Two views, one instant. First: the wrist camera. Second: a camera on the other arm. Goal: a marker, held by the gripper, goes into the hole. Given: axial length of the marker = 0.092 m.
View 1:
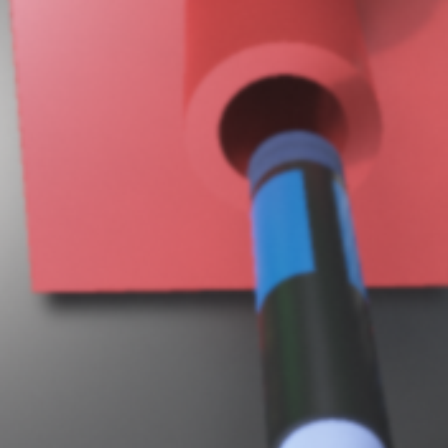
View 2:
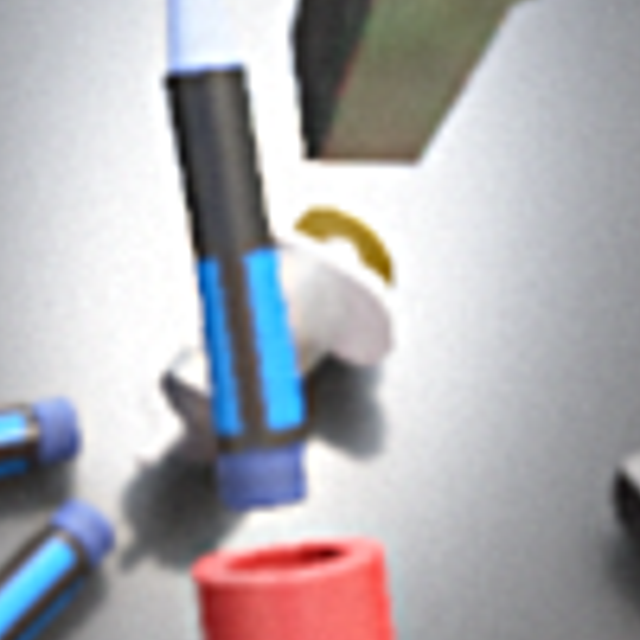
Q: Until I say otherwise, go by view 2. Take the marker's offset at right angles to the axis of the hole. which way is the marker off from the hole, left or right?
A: left
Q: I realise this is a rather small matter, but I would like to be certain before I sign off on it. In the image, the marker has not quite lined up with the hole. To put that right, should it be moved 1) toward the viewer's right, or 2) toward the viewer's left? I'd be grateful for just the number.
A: 1
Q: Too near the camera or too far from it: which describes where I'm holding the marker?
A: Too far from it.
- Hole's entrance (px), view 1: (283, 132)
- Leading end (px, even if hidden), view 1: (295, 170)
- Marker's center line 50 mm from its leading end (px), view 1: (321, 379)
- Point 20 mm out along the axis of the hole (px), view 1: (290, 200)
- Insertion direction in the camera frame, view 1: [0.04, -0.41, 0.91]
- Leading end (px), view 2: (268, 505)
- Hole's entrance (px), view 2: (287, 559)
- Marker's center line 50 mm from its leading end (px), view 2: (220, 170)
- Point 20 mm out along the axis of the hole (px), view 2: (270, 426)
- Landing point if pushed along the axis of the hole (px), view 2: (275, 558)
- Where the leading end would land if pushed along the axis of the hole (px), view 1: (292, 143)
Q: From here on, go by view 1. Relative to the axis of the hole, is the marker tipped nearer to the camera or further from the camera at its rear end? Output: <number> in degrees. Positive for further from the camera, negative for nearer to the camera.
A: 0
